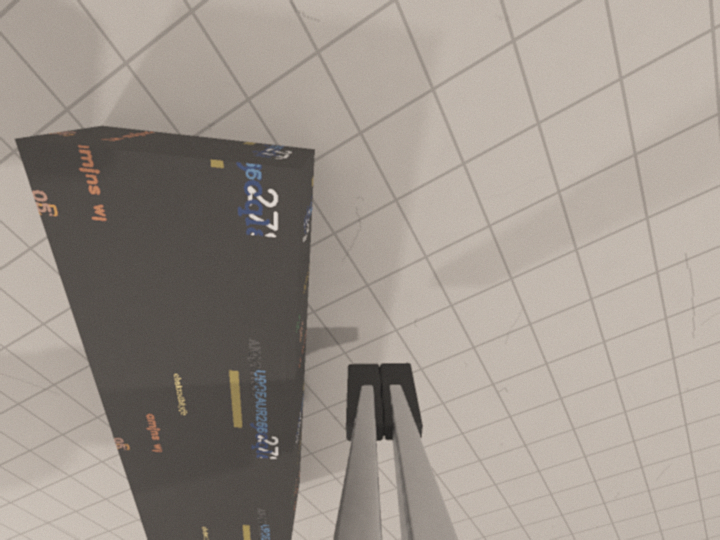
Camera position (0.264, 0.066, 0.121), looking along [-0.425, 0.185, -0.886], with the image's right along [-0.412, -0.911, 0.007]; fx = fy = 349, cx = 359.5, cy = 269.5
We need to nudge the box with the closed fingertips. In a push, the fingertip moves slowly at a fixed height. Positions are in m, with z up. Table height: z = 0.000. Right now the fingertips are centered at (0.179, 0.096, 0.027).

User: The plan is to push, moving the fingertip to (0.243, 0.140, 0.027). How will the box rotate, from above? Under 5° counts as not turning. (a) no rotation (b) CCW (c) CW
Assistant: b
